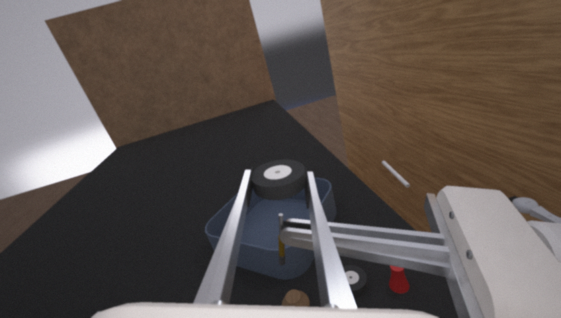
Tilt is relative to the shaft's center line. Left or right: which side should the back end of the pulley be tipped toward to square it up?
Right
